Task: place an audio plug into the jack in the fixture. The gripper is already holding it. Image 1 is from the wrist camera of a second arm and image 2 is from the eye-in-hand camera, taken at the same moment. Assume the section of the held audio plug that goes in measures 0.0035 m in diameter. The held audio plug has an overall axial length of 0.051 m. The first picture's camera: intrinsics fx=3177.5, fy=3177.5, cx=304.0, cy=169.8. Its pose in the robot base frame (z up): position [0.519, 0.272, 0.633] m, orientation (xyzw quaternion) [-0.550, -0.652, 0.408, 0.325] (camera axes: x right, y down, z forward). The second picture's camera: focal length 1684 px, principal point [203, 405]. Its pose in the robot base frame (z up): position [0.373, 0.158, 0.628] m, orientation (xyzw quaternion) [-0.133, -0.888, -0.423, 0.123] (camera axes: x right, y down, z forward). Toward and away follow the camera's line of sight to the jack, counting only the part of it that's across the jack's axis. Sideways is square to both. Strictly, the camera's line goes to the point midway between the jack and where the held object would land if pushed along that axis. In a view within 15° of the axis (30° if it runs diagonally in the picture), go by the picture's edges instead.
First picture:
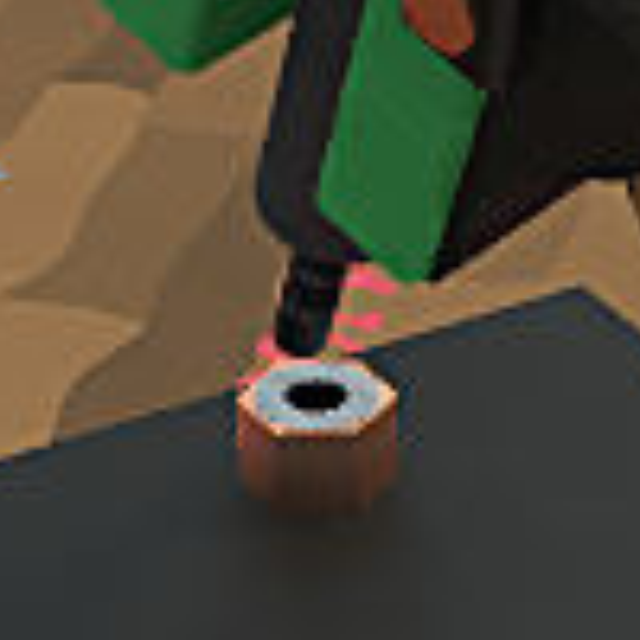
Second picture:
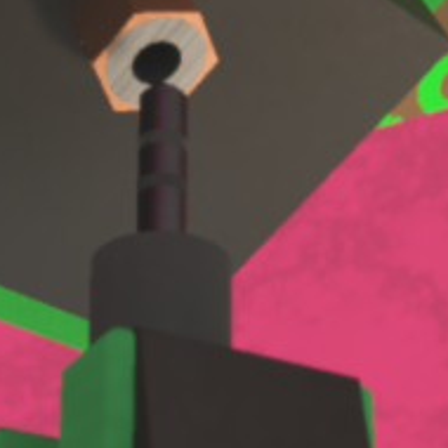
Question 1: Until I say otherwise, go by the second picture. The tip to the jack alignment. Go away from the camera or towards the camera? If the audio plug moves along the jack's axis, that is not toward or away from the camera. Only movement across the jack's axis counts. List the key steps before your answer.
The second picture: tip at [163, 92], jack at [156, 62]
The first picture: tip at [298, 340], jack at [316, 396]
Let g be the gap along the axis, d the offset away from the second picture's camera, and s the offset to the right in the second picture
s ≈ -0.6 mm
In the second picture it looks 2.1 mm out along the axis: 0.66 g + 0.75 d = 2.1
In the first picture it looks -1.0 mm across the axis (right is positive): 1.0 d - 0.02 s = -1.0
Solving: g = 4.3 mm, d = -1.0 mm
=> Away
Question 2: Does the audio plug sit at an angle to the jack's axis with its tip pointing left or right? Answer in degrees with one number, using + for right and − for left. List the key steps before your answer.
Tip at [163, 92]
10 mm back along its center line: [161, 214]
If it were straight, that would be at [209, 180]
The difference has a component of 58.1 px left
At about 14.51 px/mm, that's 58.1 / 14.51 = 4.0 mm
Its back end leans asin(4.0 / 10) = 24° that way, so its tip points right
=> 24
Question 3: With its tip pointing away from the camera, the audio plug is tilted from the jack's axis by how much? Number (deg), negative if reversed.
-11
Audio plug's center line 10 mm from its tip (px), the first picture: [325, 240]
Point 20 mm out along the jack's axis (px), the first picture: [308, 103]
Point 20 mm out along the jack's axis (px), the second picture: [250, 240]
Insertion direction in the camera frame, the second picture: [-0.33, -0.72, 0.61]
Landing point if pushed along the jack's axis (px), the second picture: [144, 56]
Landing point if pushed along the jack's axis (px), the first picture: [300, 401]
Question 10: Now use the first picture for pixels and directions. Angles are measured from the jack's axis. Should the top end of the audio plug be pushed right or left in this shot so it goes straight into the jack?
Left.
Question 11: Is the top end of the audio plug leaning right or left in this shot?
Right.
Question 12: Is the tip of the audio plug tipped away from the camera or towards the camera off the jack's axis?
Away
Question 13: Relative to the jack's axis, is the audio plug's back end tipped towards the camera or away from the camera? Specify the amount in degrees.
24° towards
